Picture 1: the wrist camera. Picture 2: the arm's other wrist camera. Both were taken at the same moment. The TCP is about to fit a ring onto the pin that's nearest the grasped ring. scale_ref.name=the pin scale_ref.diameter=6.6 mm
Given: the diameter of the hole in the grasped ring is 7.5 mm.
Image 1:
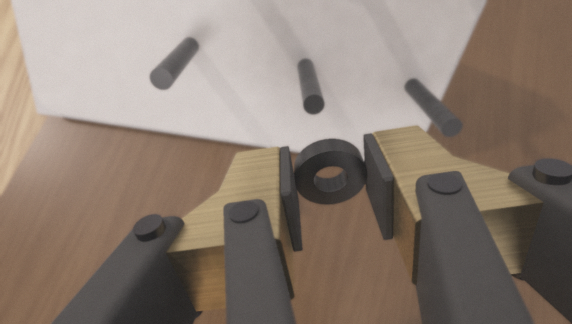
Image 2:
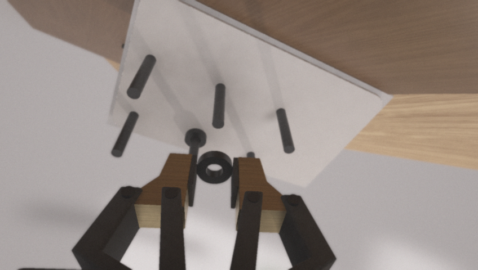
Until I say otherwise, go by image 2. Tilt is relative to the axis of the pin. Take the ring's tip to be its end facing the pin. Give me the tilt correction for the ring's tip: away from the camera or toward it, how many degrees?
Toward the camera, 7°
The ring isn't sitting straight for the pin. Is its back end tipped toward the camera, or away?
Toward
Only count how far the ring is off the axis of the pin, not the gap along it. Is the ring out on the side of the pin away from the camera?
No
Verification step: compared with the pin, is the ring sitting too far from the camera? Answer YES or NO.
NO
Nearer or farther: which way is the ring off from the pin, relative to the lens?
Nearer
